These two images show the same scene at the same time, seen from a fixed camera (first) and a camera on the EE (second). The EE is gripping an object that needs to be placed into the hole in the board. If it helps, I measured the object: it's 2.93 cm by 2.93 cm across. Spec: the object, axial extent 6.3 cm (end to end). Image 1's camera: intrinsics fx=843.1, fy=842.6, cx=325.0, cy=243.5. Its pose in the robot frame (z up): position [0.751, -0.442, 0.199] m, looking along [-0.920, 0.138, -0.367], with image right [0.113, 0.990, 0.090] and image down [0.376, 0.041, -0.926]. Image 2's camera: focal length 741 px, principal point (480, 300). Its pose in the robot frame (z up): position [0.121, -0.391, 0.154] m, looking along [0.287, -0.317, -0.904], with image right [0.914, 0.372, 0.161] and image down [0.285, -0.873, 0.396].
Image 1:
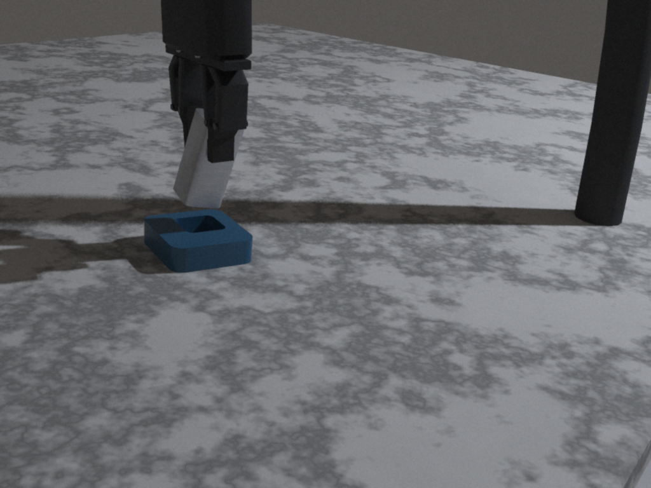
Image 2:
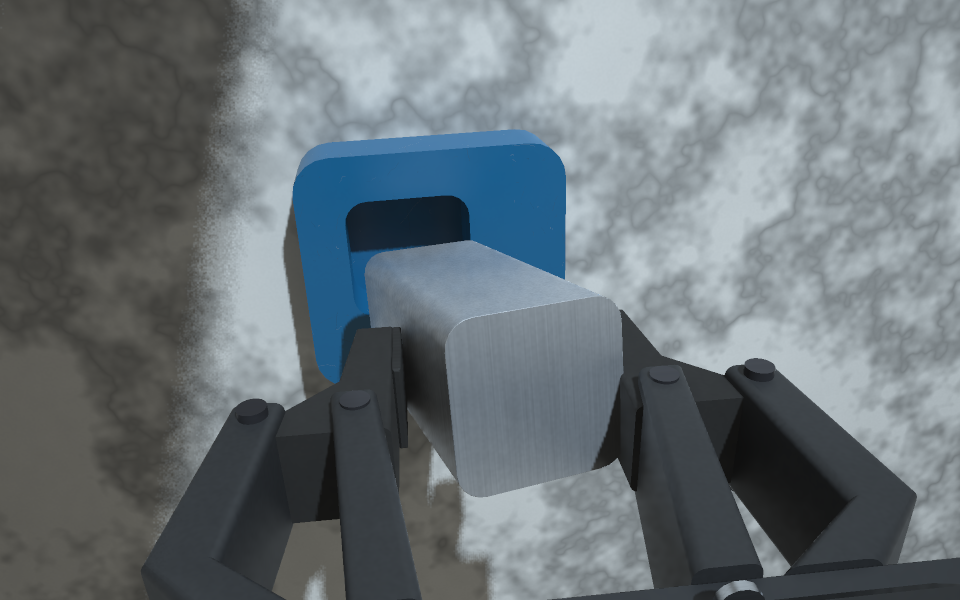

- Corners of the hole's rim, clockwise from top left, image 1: (172, 218), (210, 214), (228, 228), (188, 233)

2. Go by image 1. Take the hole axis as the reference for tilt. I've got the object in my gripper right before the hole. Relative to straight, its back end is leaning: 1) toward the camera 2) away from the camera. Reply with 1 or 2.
1

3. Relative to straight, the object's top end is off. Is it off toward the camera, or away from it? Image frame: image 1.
toward

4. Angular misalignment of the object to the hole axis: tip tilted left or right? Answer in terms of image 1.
Left

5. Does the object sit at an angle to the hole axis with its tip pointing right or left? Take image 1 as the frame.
Left
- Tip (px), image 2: (431, 307)
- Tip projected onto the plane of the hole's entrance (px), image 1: (195, 225)
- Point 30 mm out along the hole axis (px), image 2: (421, 304)
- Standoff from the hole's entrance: 22 mm
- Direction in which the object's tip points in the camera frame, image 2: [-0.33, -0.21, 0.92]
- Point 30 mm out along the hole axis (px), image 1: (201, 185)
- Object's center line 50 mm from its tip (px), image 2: (509, 371)
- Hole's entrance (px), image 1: (200, 223)
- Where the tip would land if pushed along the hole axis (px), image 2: (422, 273)

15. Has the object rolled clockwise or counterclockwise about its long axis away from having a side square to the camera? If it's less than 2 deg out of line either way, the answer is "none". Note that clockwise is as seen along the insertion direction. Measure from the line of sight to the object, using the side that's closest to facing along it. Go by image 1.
Counterclockwise
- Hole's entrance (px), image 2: (411, 257)

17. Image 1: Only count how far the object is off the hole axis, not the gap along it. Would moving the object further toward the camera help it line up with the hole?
No
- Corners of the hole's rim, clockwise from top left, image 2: (342, 203), (468, 193), (473, 306), (356, 318)
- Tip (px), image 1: (196, 197)

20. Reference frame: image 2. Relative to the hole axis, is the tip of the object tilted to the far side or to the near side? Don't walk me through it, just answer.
Far side

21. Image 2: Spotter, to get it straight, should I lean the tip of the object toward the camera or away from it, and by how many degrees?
Toward the camera, 8°
